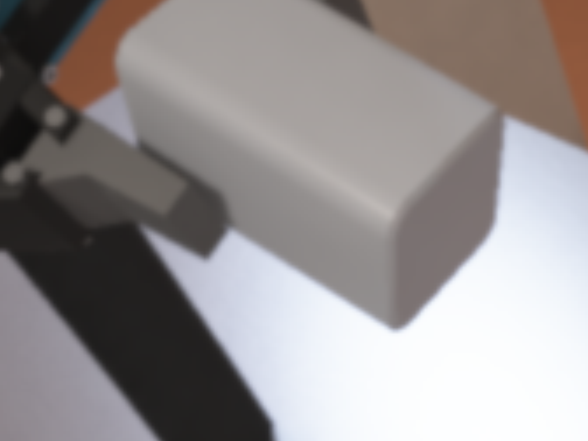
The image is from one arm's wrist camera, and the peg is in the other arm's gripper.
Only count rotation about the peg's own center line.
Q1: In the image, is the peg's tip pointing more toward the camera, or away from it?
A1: toward
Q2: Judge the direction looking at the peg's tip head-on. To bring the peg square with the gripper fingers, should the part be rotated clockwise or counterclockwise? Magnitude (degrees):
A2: counterclockwise, 19°
